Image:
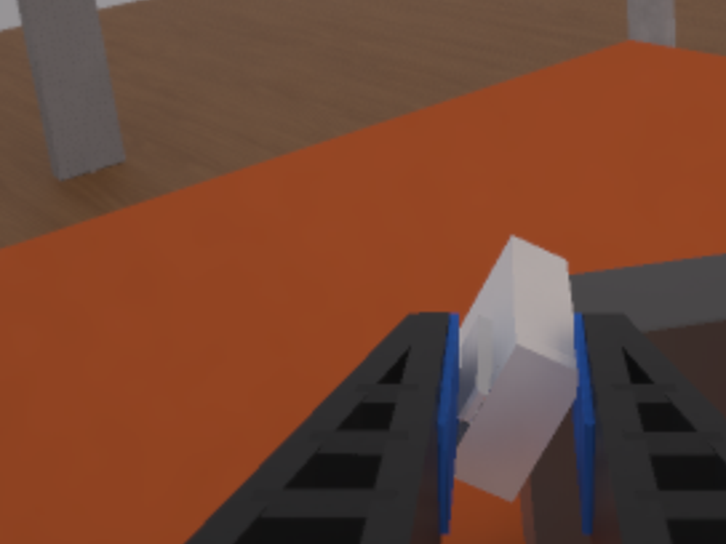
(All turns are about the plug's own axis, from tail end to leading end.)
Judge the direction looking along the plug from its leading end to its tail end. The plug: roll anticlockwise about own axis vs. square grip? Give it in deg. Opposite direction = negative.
27
